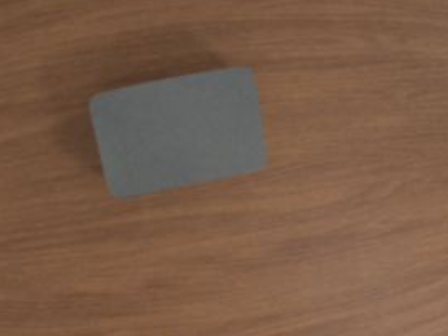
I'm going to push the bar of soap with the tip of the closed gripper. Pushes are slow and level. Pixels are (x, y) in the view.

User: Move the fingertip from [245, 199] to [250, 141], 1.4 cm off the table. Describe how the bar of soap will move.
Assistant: It slides, and turns counterclockwise by about 20° (seen from above).
